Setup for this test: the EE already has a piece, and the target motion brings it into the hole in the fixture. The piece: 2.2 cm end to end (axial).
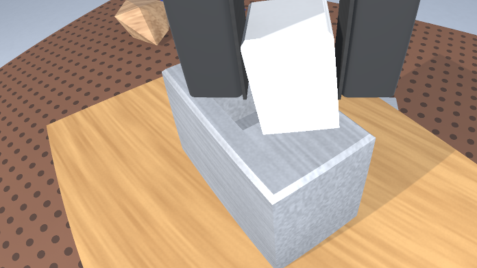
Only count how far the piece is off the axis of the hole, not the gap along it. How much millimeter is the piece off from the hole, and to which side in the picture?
11.1 mm to the right
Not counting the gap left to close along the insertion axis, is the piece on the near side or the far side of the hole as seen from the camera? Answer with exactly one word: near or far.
near
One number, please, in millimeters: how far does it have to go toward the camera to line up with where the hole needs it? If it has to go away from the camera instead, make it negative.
-16.9 mm
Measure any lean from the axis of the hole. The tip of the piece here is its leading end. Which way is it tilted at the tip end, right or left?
right
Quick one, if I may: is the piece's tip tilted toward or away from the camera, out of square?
Away
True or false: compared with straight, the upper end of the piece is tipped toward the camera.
True
